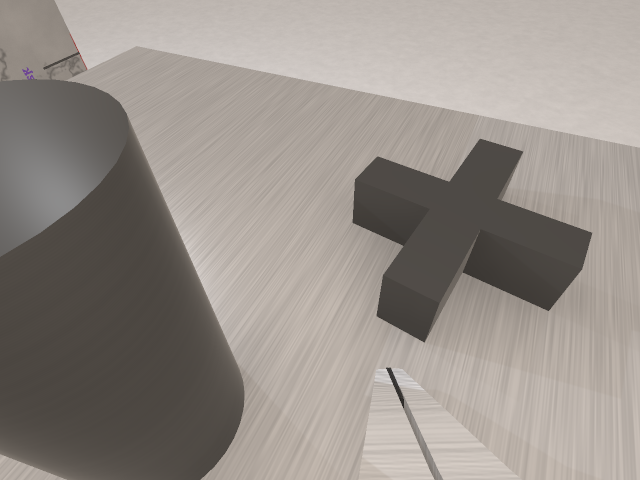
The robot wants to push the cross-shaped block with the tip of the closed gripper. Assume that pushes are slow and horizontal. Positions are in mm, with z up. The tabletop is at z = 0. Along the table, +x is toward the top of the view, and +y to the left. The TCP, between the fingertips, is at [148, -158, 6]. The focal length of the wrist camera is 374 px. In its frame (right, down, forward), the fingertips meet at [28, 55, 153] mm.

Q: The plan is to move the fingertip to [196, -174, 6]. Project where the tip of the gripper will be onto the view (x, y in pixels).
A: [410, 278]

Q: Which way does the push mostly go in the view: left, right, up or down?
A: up

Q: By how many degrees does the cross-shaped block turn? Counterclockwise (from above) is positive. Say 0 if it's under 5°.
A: -6

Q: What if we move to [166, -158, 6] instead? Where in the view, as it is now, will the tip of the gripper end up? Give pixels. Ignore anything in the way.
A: [383, 334]

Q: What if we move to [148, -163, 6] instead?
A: [401, 374]
